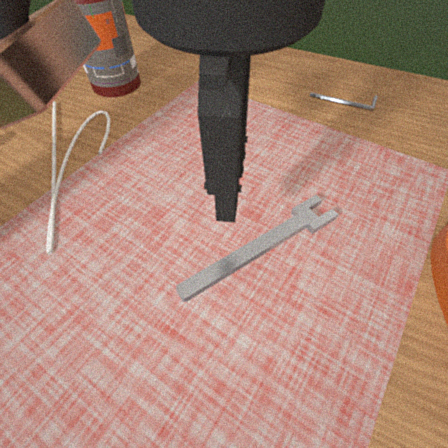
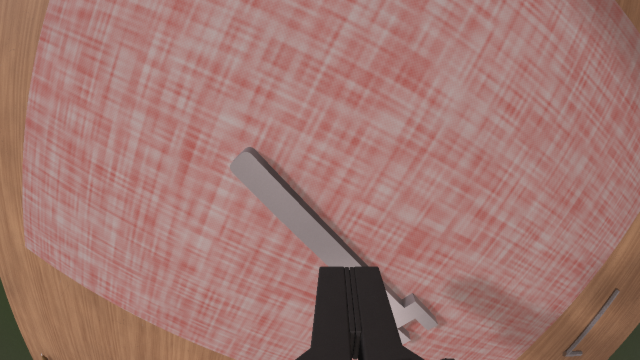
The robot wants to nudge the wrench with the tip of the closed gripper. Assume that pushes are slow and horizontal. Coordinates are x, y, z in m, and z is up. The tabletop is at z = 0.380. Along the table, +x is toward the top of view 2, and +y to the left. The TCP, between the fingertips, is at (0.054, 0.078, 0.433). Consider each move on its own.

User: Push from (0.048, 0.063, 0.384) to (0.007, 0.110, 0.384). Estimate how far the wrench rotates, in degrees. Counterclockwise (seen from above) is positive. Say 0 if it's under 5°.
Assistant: 40

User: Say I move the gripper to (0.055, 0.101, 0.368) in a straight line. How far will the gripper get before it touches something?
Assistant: About 0.049 m

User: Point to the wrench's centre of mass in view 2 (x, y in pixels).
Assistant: (353, 270)
